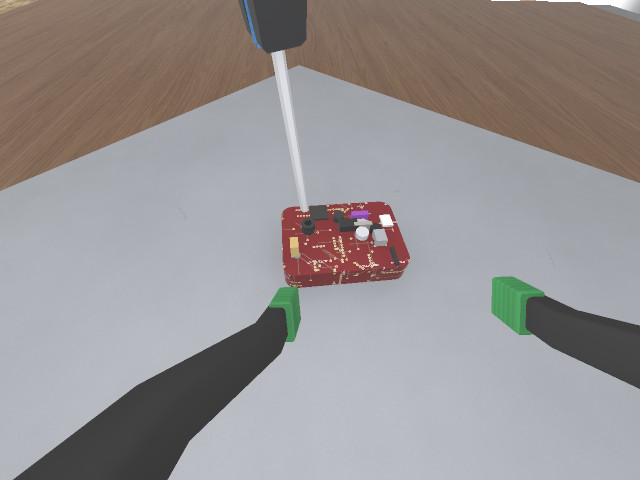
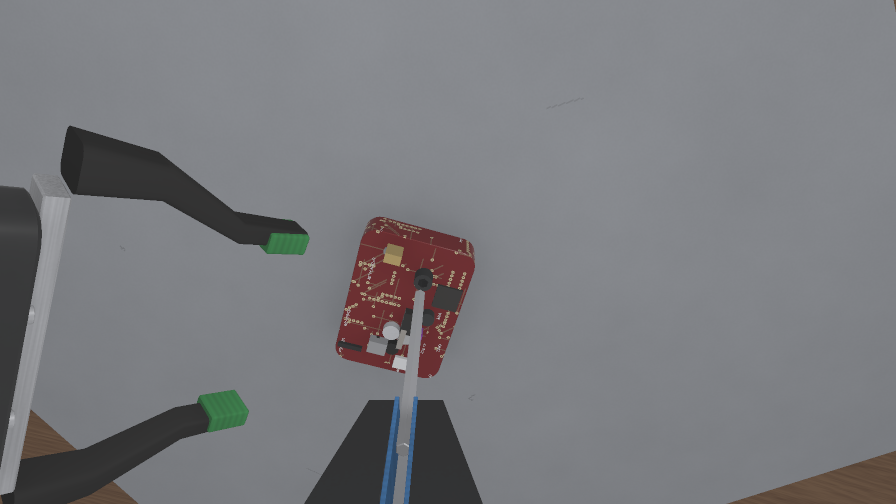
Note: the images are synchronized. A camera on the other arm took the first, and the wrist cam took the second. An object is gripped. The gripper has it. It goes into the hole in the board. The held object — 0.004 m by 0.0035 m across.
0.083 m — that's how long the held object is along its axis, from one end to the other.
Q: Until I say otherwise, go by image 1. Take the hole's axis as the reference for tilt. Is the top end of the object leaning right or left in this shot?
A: Left.
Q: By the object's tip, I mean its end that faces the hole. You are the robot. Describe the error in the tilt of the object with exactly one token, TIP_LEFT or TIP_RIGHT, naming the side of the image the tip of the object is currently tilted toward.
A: TIP_RIGHT
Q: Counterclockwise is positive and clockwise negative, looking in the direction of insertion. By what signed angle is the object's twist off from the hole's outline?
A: +10°
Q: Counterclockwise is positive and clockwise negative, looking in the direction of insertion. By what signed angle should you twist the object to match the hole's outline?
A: -10°
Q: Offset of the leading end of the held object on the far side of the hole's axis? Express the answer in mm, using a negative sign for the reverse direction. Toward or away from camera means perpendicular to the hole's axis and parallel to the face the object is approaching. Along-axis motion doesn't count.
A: -1.0
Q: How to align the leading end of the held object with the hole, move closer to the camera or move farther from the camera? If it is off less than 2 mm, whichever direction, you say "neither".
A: neither
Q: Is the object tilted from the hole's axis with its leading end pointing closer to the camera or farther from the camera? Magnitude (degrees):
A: 1° farther
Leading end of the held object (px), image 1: [304, 209]
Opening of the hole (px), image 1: [308, 222]
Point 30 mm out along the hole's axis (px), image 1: [307, 178]
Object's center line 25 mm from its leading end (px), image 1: [297, 169]
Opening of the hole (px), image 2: [423, 283]
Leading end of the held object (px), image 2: [419, 294]
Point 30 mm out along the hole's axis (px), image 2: [417, 327]
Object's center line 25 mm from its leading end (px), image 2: [416, 327]
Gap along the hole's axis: 11.0 mm
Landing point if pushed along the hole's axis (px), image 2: [421, 279]
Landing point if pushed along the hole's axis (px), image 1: [305, 224]
